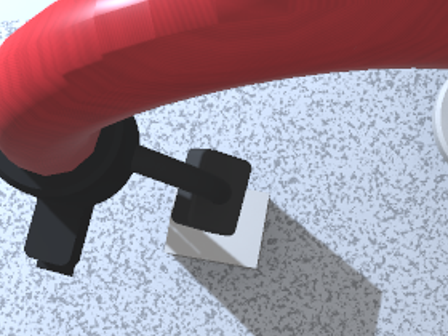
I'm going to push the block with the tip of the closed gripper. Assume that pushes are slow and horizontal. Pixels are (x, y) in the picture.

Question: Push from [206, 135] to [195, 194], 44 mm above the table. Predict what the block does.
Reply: It slides, and turns counterclockwise by about 15° (seen from above).
